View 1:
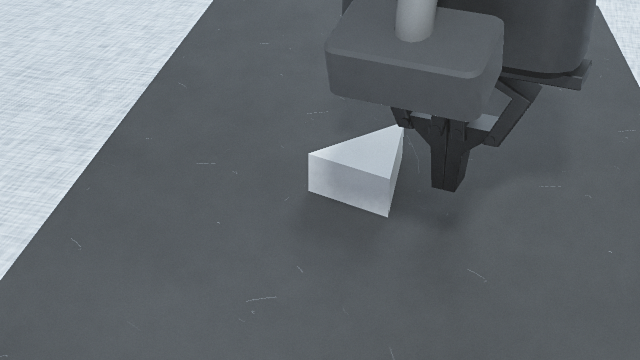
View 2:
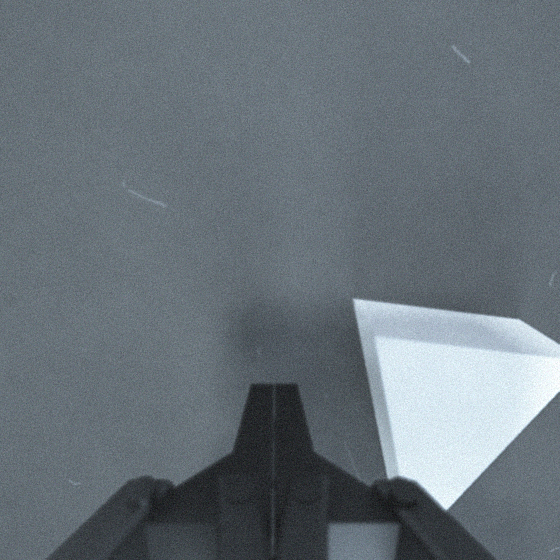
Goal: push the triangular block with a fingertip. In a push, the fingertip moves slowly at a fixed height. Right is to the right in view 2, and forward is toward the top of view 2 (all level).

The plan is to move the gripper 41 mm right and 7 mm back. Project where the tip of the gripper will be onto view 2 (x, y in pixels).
[431, 431]

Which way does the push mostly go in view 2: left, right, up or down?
right

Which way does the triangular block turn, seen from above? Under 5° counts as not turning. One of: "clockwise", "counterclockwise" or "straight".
counterclockwise
